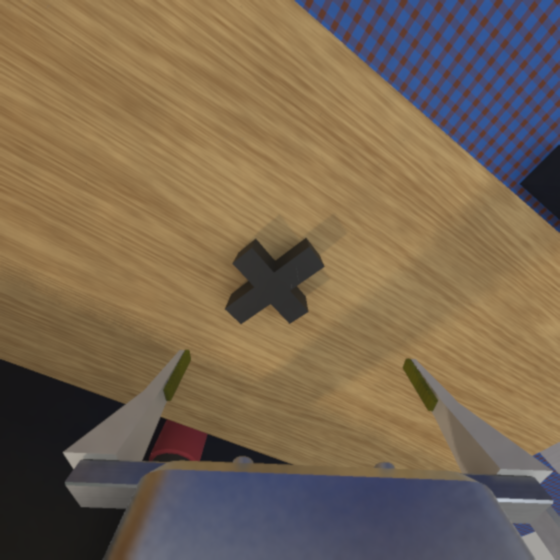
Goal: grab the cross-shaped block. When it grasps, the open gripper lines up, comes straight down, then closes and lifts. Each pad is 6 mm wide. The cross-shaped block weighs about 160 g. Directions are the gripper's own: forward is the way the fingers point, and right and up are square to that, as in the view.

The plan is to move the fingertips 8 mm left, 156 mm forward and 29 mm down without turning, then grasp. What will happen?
It's held firmly, and lifts cleanly.

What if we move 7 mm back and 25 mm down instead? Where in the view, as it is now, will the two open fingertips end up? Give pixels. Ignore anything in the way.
(191, 402) and (397, 410)

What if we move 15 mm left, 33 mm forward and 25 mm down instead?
(191, 346) and (347, 352)

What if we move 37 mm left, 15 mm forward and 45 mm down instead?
(149, 389) and (312, 395)

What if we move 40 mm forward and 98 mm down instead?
(224, 410) and (348, 414)

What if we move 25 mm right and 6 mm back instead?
(241, 366) and (465, 375)

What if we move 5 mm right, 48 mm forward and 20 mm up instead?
(221, 275) and (383, 282)

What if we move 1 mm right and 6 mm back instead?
(188, 363) and (412, 372)

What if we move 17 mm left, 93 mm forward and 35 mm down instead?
(214, 308) and (326, 312)
